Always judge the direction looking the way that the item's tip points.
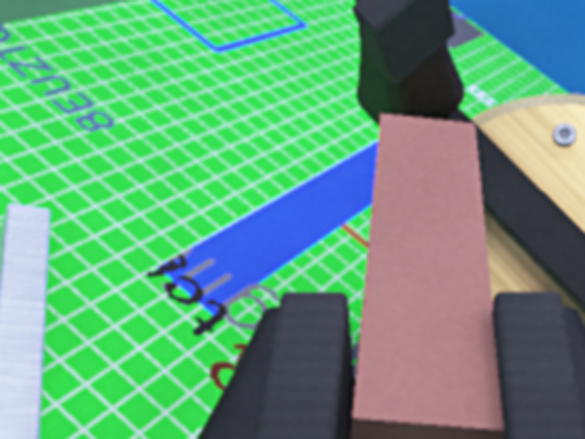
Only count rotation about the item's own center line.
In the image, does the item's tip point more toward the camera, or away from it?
away

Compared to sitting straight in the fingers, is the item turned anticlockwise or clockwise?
clockwise

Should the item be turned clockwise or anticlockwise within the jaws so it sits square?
anticlockwise
